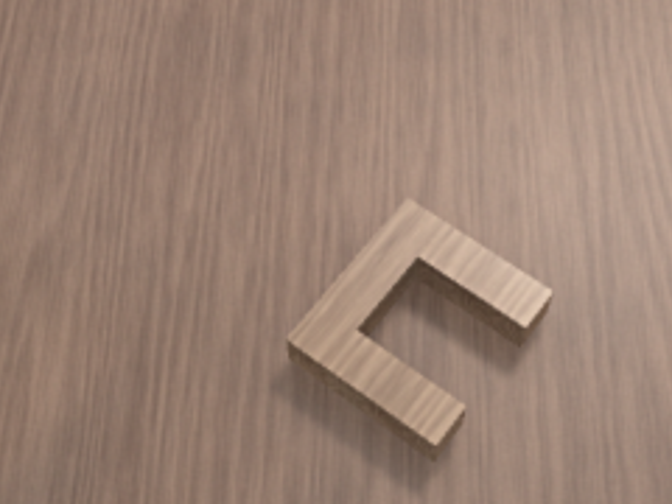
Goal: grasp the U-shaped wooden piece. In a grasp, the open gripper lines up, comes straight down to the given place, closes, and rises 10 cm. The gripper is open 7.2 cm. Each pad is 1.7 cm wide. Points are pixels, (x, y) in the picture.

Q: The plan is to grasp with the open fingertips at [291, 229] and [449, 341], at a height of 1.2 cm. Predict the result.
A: It's held firmly, and lifts cleanly.
